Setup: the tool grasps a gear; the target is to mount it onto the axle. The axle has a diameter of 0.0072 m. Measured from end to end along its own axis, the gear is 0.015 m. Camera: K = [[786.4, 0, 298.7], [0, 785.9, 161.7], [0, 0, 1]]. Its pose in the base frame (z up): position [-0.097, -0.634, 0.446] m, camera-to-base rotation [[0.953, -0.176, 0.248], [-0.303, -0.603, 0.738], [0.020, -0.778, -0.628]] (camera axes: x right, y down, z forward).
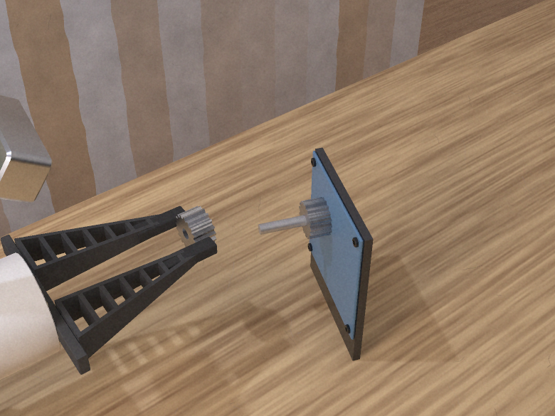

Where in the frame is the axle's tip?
x=259, y=229
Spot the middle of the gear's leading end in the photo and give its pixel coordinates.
x=205, y=224
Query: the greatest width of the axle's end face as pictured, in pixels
11 px
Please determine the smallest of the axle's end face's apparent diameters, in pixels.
2 px
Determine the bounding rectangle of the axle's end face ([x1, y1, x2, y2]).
[258, 224, 260, 234]
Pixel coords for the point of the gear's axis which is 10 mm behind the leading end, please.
x=192, y=230
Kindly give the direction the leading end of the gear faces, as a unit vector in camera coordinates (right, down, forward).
[0.80, -0.35, 0.48]
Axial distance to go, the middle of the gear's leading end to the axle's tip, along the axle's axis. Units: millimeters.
35.6 mm
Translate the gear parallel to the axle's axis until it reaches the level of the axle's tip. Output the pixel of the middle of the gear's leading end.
x=259, y=214
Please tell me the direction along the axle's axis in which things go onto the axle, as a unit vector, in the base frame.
[1.00, 0.00, 0.00]
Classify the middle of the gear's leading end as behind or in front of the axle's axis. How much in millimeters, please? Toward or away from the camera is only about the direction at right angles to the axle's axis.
Unclear from this view: somewhere between 16.0 mm in front and 1.0 mm in front. I'd look again from closer, or from another side.
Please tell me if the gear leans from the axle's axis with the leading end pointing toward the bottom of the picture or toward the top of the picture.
up
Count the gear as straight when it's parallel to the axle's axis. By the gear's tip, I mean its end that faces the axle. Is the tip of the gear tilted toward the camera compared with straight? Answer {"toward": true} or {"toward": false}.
{"toward": false}
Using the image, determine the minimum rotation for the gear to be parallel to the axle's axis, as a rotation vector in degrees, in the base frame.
[0, -1, -19]
